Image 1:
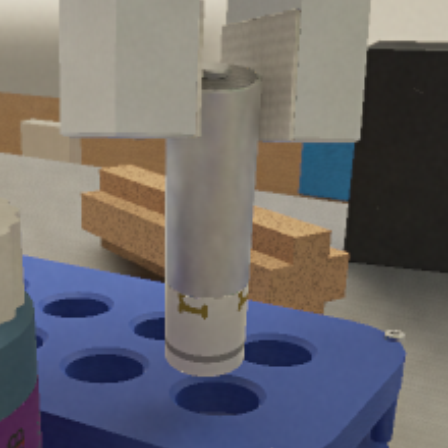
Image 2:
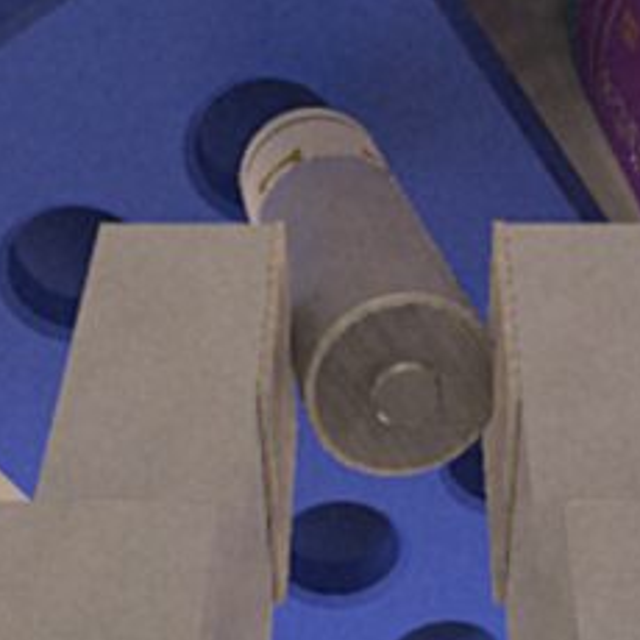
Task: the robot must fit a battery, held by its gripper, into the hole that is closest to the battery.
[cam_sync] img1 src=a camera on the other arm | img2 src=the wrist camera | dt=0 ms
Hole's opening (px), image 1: (217,393)
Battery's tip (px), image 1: (204,355)
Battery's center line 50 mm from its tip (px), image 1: (213,75)
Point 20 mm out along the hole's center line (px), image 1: (222,293)
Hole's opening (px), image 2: (269,152)
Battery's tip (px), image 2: (311,175)
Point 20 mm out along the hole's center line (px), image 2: (274,244)
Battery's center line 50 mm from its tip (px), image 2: (404,389)
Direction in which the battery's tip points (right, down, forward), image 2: [-0.18, -0.38, 0.91]
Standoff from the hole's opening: 9.1 mm
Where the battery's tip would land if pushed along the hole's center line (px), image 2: (307,137)
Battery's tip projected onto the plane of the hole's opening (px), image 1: (202,401)
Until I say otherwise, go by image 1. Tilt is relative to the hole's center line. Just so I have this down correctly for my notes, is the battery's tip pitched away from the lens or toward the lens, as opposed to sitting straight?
Away
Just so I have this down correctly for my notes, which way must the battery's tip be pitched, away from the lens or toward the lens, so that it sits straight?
Toward
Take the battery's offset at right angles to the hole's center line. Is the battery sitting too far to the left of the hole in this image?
Yes
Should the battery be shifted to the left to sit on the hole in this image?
No
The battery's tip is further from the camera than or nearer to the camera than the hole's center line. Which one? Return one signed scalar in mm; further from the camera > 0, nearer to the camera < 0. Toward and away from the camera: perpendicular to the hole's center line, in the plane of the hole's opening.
-3.4
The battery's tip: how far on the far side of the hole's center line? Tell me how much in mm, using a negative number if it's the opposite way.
-3.4
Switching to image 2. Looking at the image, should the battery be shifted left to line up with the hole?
Yes
